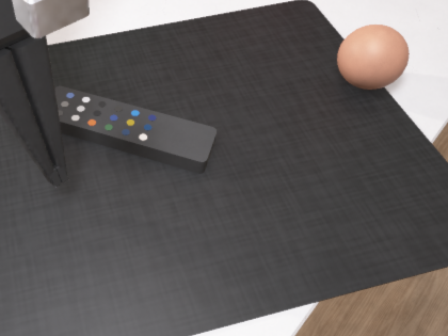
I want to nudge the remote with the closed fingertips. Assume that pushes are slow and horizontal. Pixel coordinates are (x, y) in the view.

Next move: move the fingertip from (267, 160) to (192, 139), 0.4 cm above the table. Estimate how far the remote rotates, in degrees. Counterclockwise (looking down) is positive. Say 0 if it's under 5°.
0
